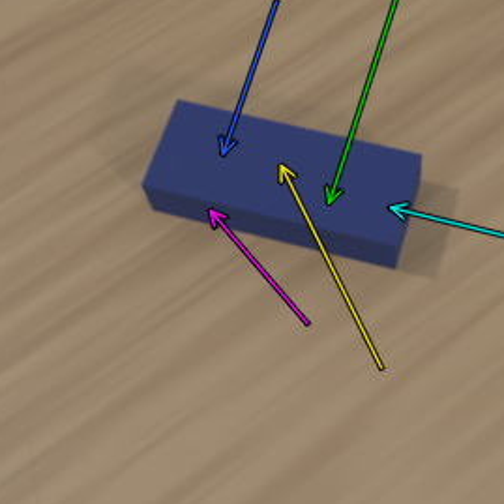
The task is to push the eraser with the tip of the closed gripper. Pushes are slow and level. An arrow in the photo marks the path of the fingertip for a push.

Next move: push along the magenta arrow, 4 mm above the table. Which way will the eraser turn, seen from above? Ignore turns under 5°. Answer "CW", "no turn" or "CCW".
CW
